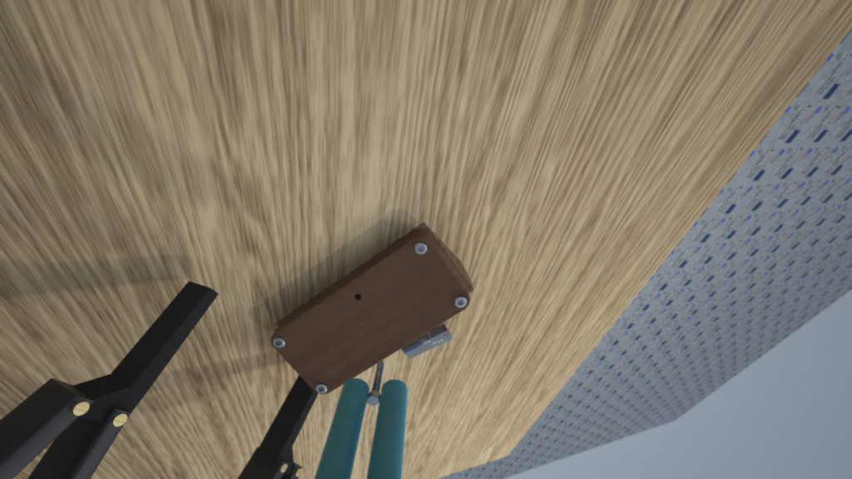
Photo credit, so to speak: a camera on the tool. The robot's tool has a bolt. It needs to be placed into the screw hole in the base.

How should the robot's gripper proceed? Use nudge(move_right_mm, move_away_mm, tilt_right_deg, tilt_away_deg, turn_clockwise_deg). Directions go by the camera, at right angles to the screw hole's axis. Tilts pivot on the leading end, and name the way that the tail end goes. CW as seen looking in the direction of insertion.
nudge(-18.6, -6.5, 1, 0, 0)
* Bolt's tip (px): (381, 363)
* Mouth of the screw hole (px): (357, 297)
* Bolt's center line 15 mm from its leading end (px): (376, 386)
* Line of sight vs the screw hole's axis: 27°
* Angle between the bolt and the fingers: 1°
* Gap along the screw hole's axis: 40.3 mm
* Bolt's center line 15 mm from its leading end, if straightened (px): (376, 386)
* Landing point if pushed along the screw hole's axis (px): (389, 317)
